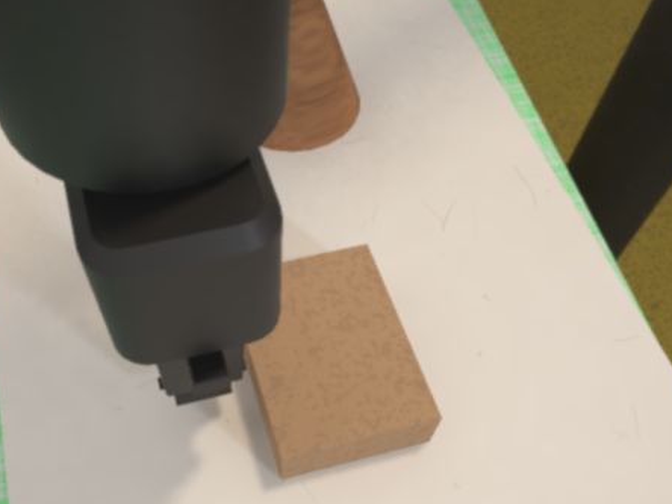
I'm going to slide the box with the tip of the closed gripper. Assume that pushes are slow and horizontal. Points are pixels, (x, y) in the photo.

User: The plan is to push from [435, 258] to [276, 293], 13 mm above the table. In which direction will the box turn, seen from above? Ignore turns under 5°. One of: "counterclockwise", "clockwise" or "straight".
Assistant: counterclockwise
